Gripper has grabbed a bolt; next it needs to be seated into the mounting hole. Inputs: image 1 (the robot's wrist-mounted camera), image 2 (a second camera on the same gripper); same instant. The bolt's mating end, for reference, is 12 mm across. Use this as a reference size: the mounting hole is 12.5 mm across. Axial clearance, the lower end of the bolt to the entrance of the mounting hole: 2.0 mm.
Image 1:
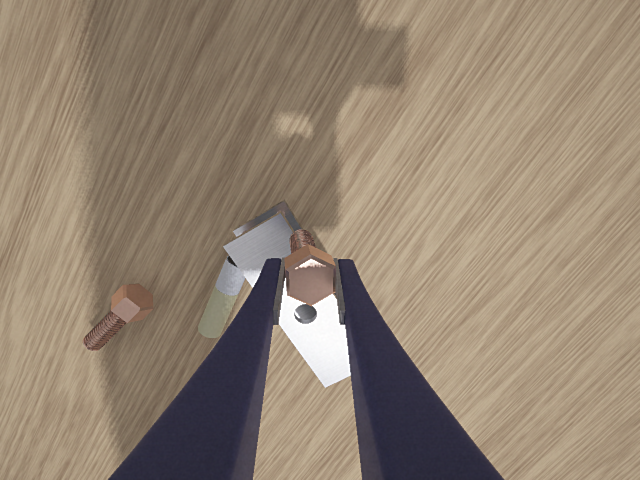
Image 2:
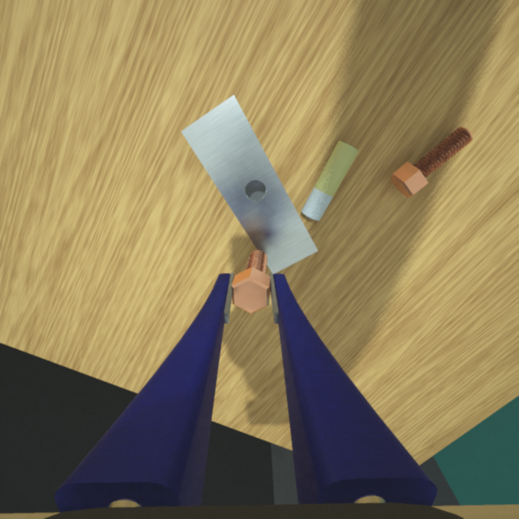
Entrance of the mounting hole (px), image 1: [305, 314]
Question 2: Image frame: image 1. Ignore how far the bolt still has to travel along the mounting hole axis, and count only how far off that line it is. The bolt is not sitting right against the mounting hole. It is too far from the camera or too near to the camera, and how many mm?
Too near to the camera, by 42.4 mm.
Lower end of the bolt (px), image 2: [258, 258]
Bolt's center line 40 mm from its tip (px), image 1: [309, 275]
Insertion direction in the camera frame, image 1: [-0.02, -0.34, 0.94]
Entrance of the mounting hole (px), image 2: [255, 191]
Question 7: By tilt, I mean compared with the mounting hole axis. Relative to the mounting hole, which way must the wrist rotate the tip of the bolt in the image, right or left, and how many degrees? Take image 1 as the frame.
Right, 6.1 degrees
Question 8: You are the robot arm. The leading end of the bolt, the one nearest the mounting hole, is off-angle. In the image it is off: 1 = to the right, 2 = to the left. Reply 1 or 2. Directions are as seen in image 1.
2
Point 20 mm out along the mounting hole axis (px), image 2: [255, 198]
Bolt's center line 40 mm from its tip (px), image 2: [251, 290]
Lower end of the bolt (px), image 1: [301, 240]
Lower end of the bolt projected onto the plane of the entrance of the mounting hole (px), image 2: [258, 256]
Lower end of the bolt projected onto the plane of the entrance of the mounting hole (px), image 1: [301, 238]
